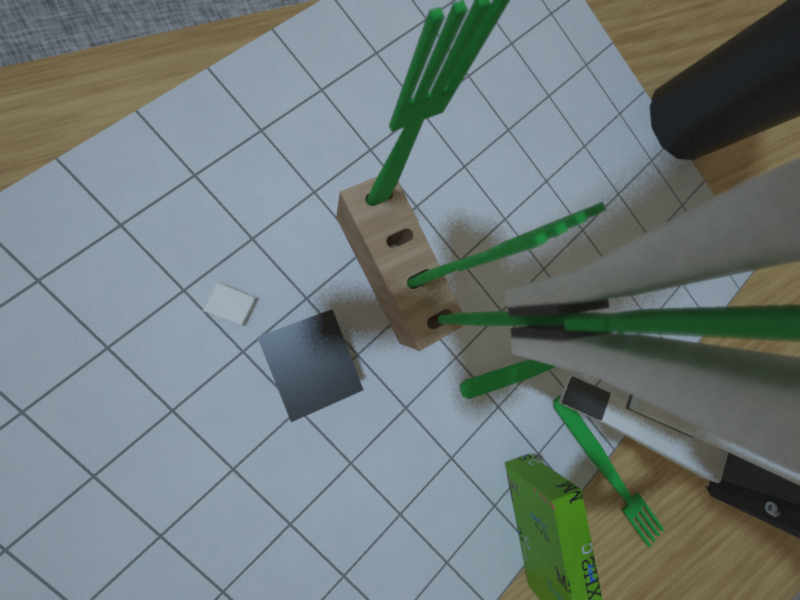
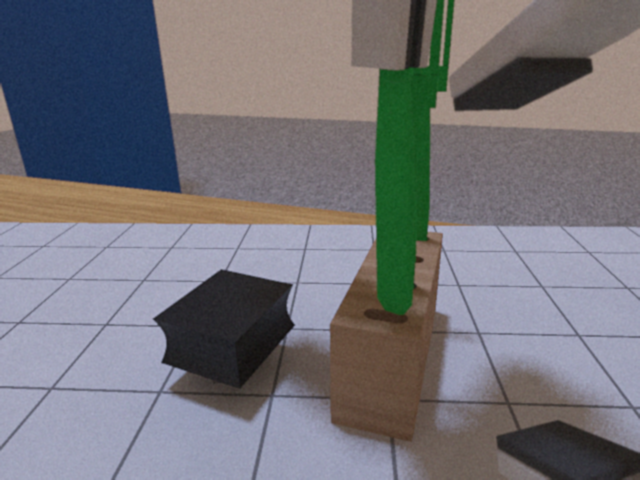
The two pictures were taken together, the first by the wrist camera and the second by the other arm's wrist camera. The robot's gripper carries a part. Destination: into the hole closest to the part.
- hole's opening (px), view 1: [439, 319]
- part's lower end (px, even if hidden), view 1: [448, 318]
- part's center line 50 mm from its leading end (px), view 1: [492, 318]
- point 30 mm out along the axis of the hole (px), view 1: [464, 320]
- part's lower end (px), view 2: [394, 311]
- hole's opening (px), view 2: [385, 315]
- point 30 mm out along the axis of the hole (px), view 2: [389, 235]
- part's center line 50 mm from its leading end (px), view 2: [394, 162]
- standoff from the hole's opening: 3.2 mm
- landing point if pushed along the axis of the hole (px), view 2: [394, 319]
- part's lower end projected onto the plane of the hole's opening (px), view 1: [445, 318]

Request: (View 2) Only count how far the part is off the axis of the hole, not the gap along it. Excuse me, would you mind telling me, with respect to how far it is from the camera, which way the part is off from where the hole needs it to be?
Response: Too near the camera

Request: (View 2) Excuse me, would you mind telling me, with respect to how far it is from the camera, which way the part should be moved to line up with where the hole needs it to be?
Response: Farther from the camera

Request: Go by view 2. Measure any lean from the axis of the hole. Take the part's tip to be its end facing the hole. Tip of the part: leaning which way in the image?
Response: Right

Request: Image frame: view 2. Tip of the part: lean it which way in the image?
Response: Left

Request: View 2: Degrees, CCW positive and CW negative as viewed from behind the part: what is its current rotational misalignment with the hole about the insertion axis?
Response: -21°

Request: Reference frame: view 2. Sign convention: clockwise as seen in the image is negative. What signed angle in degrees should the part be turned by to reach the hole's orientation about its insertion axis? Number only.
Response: 21

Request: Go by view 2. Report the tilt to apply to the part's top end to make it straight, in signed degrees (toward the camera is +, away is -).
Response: +3°

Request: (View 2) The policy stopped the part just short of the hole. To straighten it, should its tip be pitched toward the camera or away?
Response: Its tip should be pitched away from the camera.

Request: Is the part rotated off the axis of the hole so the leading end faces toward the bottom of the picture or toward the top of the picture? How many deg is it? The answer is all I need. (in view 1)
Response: 0°

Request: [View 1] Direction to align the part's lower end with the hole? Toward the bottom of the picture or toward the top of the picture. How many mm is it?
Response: down, 0.5 mm
